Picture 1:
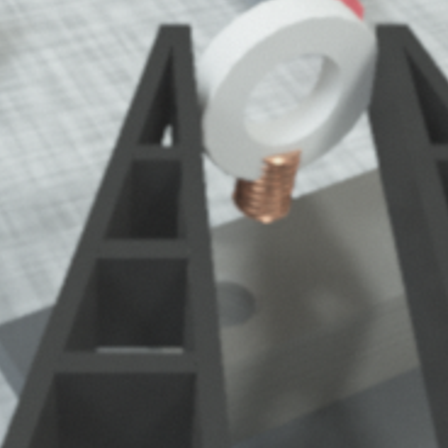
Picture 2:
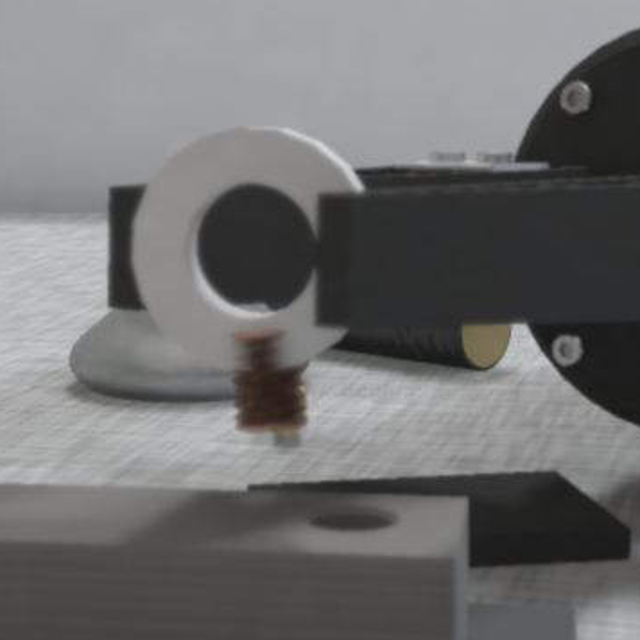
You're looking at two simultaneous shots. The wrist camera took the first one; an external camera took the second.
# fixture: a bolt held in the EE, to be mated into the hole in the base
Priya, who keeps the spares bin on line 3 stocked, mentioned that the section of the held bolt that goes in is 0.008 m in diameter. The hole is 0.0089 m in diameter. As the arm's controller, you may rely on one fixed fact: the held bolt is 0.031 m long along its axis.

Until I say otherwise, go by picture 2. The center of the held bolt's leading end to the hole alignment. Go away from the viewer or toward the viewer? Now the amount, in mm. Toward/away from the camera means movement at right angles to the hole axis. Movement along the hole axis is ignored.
away, 2.8 mm
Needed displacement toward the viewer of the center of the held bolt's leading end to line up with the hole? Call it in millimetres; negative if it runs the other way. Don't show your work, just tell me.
-2.8
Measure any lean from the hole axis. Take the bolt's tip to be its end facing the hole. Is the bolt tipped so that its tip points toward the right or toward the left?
Its tip points toward the right.
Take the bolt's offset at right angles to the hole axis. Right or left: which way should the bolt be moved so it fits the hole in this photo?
right
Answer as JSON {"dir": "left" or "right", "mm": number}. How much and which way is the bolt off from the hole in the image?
{"dir": "left", "mm": 8.2}
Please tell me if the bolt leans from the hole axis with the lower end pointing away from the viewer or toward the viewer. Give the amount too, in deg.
toward, 4 deg
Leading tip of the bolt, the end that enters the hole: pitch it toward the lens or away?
Away
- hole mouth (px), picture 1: (222, 299)
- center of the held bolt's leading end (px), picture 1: (260, 203)
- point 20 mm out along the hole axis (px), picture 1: (228, 181)
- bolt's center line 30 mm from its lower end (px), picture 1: (299, 14)
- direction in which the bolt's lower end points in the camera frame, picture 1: [-0.08, 0.81, 0.57]
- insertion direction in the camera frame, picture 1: [0.03, 0.83, 0.56]
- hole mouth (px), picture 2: (351, 518)
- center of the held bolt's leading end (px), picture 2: (271, 426)
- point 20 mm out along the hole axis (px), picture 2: (349, 333)
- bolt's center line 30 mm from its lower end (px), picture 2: (244, 140)
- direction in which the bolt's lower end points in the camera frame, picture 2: [0.10, 0.99, 0.06]
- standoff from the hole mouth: 10.7 mm
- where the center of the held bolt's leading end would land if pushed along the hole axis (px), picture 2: (273, 525)
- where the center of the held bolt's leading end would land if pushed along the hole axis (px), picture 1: (256, 263)
